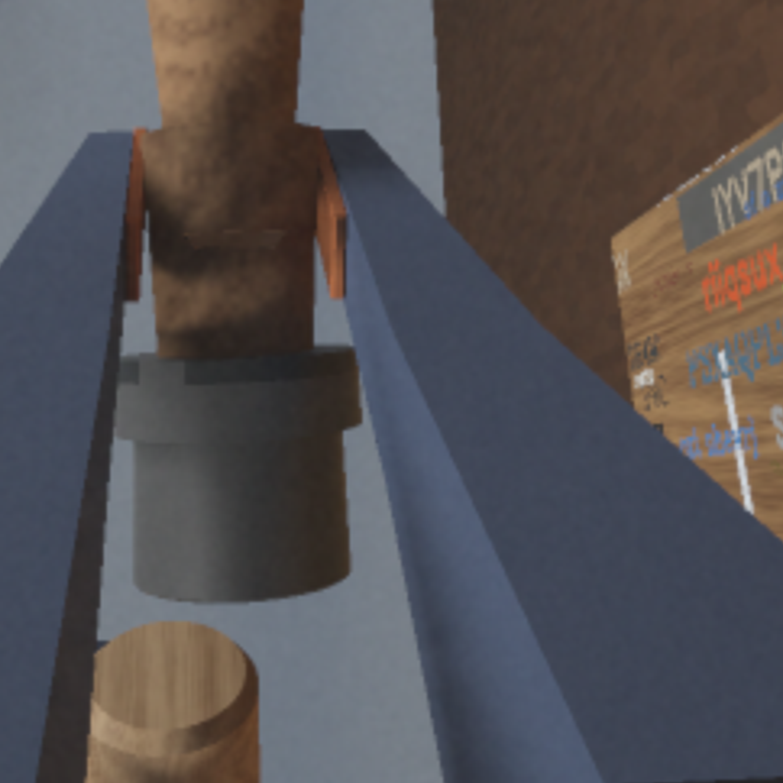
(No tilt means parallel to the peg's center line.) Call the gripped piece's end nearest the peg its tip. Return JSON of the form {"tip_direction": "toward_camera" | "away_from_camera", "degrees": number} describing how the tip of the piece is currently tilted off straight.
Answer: {"tip_direction": "toward_camera", "degrees": 19}
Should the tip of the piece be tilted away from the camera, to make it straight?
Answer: Yes
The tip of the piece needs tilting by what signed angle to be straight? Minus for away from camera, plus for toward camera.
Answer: -19°
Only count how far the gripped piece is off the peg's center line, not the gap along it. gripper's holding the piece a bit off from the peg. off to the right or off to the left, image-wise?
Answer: to the right
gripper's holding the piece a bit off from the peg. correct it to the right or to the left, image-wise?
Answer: to the left
